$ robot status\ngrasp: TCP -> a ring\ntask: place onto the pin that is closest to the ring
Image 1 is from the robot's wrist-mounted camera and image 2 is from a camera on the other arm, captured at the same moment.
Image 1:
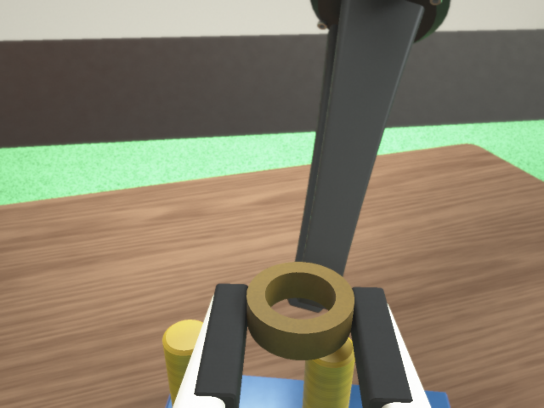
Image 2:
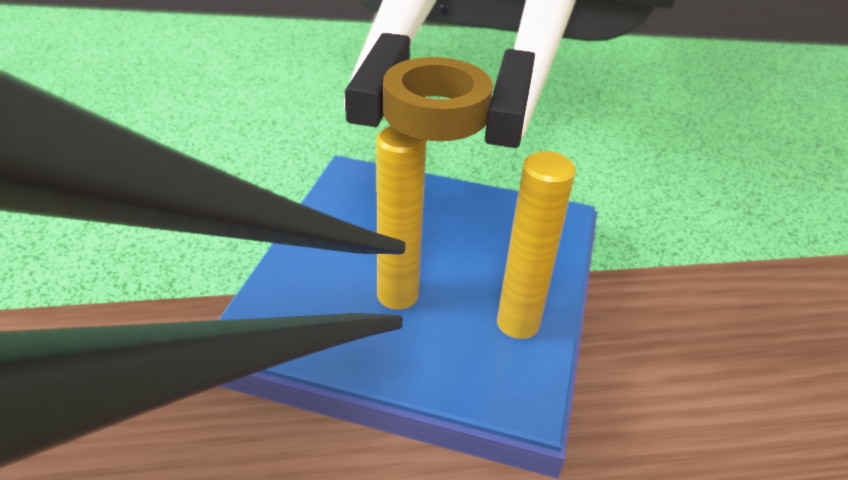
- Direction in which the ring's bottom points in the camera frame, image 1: [-0.01, 0.87, 0.50]
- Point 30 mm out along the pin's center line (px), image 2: [404, 24]
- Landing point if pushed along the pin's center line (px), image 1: [297, 343]
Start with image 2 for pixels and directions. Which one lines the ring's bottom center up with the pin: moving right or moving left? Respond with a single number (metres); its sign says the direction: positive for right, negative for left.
-0.0085
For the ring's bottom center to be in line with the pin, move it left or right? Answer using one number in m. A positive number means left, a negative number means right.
+0.0085
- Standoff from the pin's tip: 0.0082 m
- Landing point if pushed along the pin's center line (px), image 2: [434, 141]
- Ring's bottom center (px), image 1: [299, 320]
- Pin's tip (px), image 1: [331, 345]
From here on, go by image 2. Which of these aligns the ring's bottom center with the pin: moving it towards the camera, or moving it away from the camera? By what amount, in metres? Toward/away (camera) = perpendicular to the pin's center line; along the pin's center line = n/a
0.0020 m away
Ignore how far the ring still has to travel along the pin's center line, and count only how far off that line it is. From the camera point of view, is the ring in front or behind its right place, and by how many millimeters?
In front, 2.0 mm
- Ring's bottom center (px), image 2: [436, 113]
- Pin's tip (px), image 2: [401, 135]
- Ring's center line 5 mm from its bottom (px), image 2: [437, 95]
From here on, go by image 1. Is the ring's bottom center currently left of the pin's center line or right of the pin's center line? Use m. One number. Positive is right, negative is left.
-0.0087
